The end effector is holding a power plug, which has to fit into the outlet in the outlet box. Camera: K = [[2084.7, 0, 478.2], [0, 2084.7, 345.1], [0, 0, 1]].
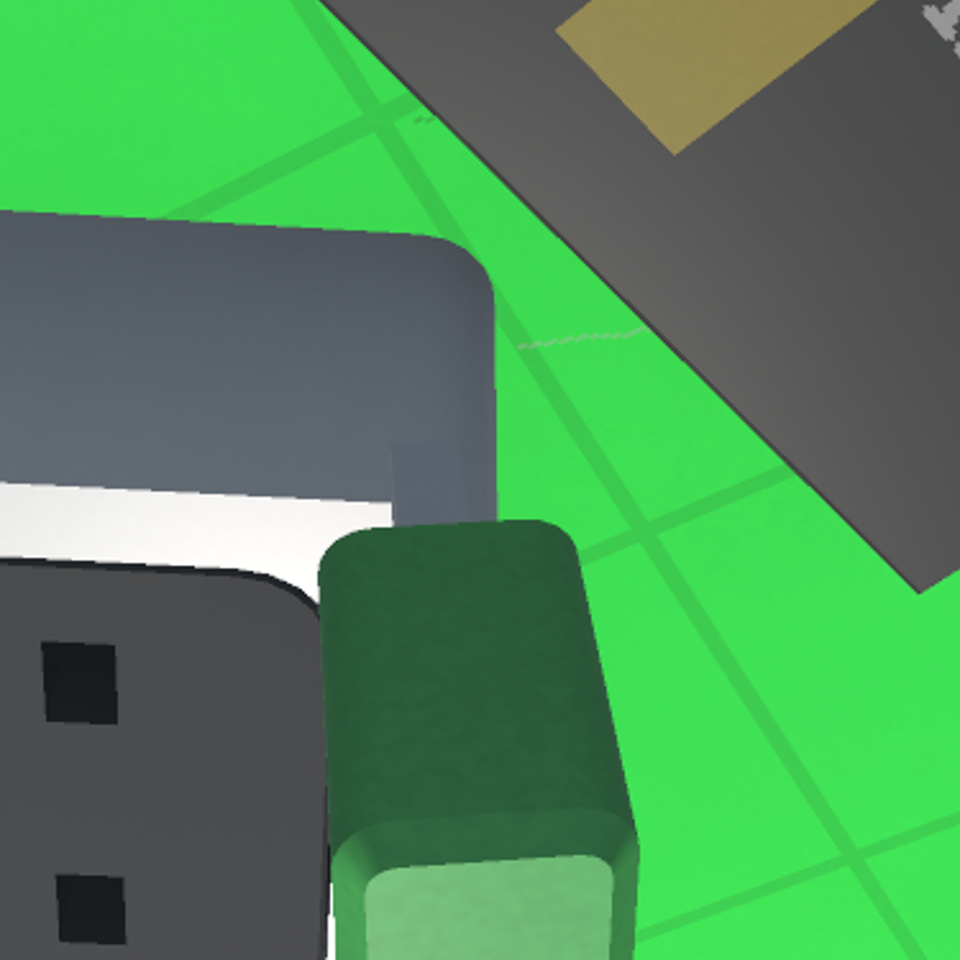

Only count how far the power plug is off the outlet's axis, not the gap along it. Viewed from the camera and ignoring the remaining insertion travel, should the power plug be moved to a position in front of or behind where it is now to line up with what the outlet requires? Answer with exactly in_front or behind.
behind

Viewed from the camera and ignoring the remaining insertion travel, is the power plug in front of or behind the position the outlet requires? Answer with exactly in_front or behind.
in_front

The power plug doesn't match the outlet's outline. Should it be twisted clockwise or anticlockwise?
clockwise

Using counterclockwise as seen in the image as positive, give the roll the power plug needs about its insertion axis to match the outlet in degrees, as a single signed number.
-4

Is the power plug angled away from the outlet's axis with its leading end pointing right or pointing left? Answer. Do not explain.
left

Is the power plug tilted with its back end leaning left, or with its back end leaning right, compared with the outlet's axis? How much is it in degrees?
5 deg right

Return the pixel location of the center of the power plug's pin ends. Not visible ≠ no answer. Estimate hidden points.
x=426, y=618

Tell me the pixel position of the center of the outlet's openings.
x=86, y=801

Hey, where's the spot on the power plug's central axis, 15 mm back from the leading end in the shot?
x=445, y=788

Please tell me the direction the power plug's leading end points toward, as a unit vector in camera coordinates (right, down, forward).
[-0.09, -0.54, 0.84]

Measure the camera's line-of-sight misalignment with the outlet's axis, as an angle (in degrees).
46

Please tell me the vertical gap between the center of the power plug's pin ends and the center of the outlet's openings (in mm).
3.8

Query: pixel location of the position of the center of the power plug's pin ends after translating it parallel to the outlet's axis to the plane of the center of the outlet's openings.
x=427, y=580

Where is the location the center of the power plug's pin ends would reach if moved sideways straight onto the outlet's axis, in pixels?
x=77, y=841

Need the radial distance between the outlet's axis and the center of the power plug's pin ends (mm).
31.3
